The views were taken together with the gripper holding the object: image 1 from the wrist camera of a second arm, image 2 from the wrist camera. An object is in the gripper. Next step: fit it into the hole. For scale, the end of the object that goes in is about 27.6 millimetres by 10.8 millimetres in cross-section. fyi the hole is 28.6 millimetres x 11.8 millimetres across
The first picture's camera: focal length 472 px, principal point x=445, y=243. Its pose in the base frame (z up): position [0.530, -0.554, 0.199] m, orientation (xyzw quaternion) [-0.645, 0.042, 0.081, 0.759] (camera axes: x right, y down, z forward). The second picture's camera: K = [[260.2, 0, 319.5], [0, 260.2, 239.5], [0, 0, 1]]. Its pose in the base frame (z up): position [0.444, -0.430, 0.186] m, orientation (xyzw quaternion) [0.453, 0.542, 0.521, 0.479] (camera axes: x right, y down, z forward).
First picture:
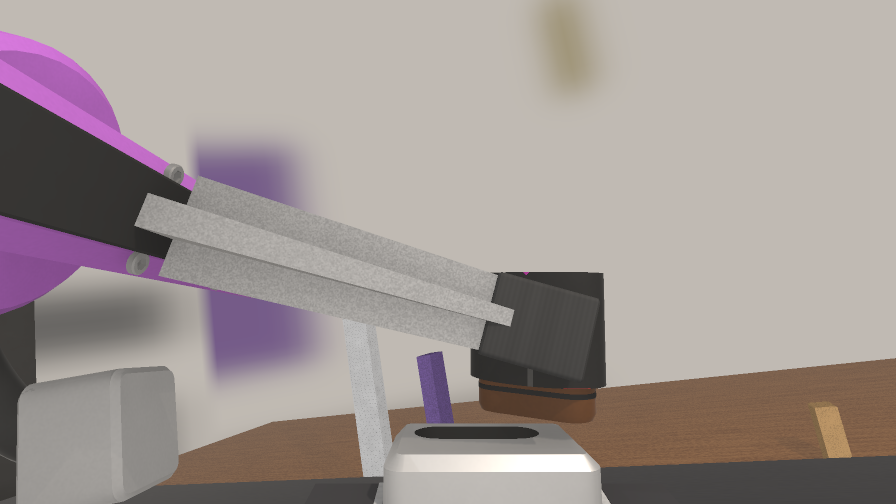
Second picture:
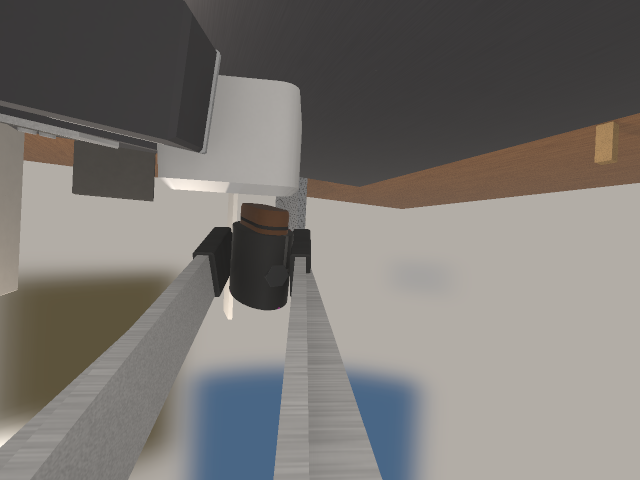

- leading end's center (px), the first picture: x=534, y=412
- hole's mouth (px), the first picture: x=476, y=432
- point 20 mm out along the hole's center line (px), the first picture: x=475, y=343
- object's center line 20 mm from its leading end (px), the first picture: x=534, y=324
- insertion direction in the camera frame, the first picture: [0.00, 0.99, -0.15]
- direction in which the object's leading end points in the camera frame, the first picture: [-0.01, 0.99, -0.11]
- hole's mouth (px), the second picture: x=258, y=194
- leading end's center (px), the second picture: x=264, y=206
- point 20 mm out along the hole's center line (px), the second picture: x=256, y=258
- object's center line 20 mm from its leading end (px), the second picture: x=259, y=260
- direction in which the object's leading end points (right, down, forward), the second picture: [0.12, -0.98, -0.18]
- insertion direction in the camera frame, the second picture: [0.07, -0.98, -0.17]
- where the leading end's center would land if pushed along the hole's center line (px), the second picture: x=264, y=194
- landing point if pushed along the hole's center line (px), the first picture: x=535, y=432
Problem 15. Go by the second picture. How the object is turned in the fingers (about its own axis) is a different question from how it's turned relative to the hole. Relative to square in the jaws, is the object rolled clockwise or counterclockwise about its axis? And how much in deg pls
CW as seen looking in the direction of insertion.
30° clockwise
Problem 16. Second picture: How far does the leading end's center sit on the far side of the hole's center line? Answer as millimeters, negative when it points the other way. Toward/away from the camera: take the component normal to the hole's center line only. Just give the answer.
13.4
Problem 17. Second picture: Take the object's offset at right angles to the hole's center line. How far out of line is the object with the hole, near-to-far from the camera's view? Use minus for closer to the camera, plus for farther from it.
+13.4 mm
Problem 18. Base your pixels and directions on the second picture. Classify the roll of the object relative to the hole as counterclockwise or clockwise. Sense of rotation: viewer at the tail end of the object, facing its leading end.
clockwise
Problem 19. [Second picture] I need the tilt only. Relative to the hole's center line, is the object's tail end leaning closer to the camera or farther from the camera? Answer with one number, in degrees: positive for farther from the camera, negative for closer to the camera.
1
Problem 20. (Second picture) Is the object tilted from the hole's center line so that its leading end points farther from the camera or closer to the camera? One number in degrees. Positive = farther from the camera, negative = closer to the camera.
-1
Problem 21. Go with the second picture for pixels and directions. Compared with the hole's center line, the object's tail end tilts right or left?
left
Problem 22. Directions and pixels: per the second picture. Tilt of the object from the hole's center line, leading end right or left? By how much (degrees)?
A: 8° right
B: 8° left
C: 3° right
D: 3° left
C
